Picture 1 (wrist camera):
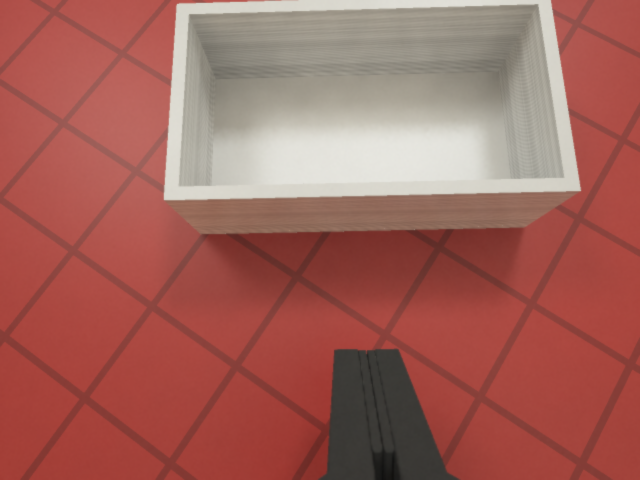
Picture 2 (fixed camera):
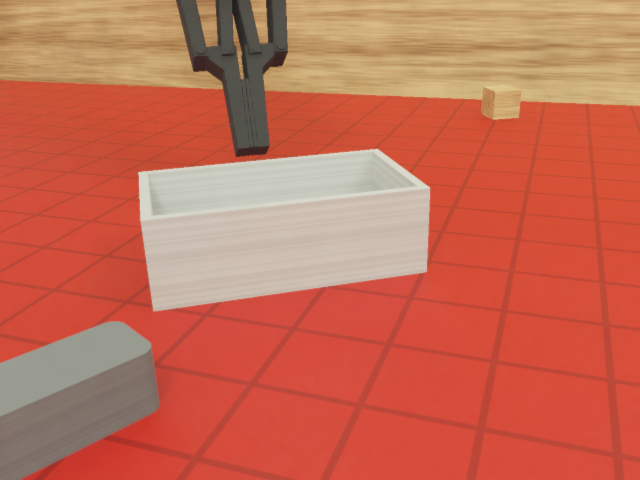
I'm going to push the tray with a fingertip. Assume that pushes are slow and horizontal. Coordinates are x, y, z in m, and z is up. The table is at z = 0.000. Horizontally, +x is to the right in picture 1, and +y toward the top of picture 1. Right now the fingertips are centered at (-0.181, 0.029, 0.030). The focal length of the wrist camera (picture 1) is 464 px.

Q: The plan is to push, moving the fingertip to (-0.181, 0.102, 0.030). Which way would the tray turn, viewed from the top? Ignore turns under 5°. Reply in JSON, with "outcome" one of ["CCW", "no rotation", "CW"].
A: {"outcome": "no rotation"}

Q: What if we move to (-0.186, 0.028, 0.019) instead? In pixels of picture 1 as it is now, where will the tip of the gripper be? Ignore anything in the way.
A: (345, 379)

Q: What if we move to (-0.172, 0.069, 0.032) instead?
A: (394, 237)
